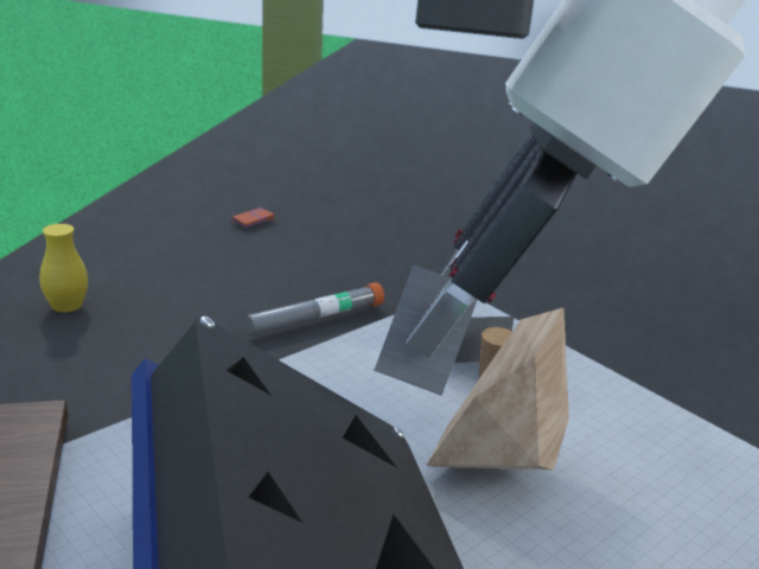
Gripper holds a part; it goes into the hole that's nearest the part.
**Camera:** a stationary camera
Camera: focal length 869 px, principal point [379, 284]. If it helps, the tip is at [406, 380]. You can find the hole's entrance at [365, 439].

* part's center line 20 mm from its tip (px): [422, 336]
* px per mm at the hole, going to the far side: 0.9
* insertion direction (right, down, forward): [-0.64, 0.74, 0.21]
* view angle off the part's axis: 85°
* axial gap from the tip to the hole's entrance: 27 mm
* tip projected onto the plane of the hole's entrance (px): [366, 424]
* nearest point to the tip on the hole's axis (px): [407, 394]
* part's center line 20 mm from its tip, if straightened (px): [437, 346]
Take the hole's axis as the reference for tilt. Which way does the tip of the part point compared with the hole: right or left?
Right
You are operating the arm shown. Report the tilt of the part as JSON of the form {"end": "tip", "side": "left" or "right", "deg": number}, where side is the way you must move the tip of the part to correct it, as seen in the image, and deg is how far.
{"end": "tip", "side": "left", "deg": 22}
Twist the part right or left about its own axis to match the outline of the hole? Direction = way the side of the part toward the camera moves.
right
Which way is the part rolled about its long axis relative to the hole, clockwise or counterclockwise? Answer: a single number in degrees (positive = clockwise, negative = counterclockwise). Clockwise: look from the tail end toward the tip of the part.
25
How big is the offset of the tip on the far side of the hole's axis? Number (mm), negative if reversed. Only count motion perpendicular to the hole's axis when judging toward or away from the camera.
14
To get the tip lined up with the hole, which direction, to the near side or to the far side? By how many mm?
14 mm to the near side
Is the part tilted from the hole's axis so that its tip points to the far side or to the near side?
near side
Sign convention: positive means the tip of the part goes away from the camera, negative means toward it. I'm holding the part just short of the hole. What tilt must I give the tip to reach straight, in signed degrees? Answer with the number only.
10
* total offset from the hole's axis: 14 mm
